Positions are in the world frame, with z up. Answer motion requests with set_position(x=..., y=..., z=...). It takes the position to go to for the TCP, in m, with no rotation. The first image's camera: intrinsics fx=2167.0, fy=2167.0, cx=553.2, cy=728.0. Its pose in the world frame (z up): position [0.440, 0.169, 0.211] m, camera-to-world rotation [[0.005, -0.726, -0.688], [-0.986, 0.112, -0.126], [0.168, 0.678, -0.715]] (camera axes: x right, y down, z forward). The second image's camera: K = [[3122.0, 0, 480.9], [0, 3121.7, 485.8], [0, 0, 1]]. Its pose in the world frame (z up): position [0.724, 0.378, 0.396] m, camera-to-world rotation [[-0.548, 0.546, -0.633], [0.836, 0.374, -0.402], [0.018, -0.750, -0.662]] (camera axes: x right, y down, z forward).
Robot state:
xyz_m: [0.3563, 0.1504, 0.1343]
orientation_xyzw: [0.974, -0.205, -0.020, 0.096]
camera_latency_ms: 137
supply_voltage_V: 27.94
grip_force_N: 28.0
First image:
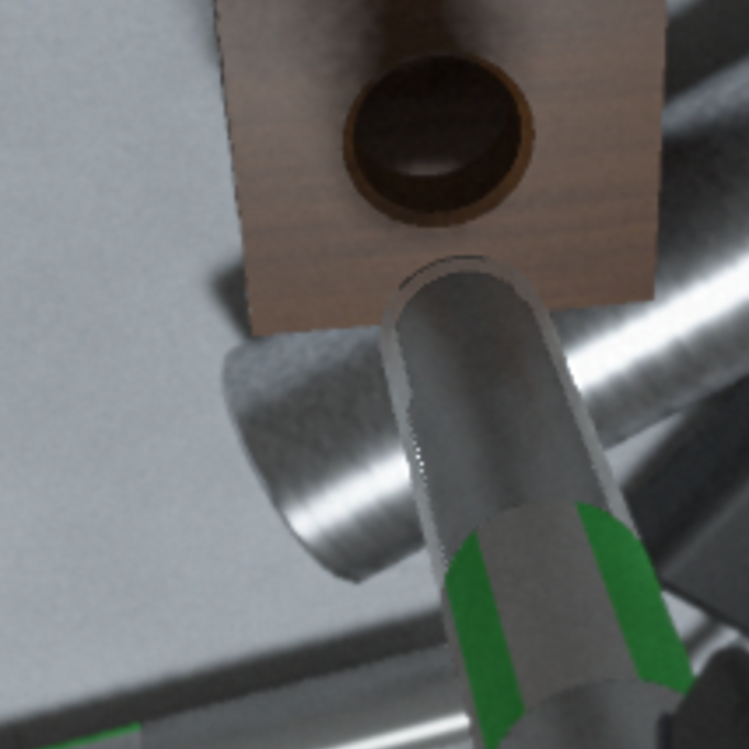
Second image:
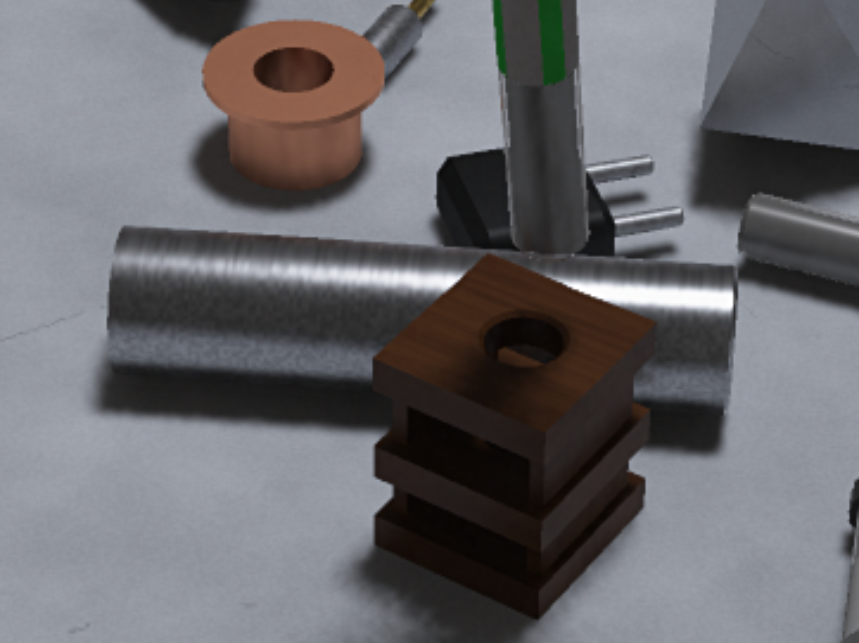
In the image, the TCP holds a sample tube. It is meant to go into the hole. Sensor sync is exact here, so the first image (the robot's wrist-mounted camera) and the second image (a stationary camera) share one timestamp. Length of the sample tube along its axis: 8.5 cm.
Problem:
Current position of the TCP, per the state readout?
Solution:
[0.3563, 0.1504, 0.1343]
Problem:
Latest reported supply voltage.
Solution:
27.94 V
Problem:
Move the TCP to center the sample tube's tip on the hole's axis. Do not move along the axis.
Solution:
set_position(x=0.3630, y=0.1497, z=0.1343)
